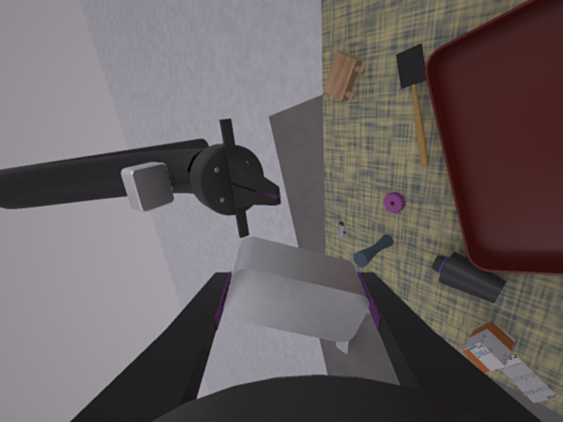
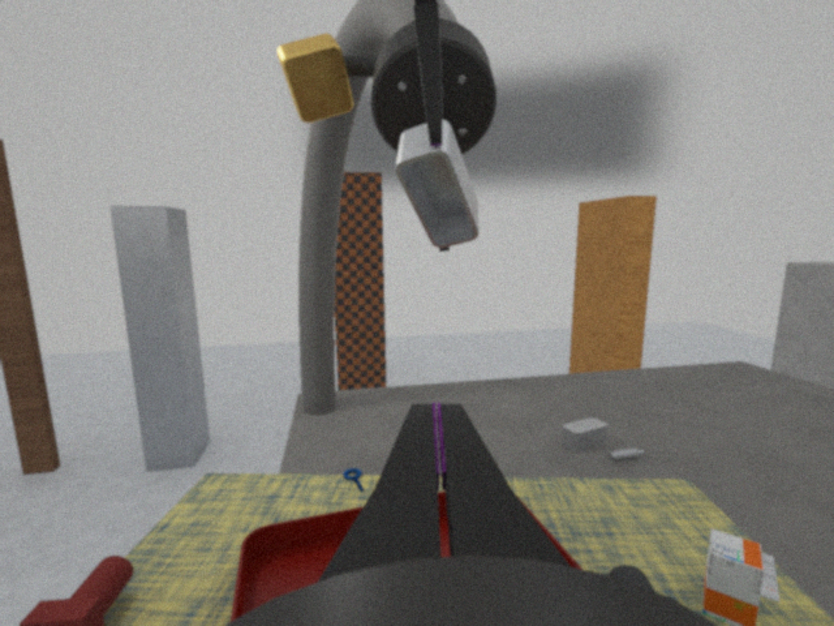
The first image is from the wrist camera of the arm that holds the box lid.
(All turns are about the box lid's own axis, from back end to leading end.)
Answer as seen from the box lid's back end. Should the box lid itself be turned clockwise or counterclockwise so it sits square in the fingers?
Counterclockwise
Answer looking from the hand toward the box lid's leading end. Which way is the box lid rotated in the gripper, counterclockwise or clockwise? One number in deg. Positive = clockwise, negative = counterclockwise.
16.5
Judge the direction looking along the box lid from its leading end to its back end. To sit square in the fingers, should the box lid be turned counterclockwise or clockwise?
Clockwise
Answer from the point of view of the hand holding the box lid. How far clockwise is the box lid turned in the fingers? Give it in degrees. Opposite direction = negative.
16.5
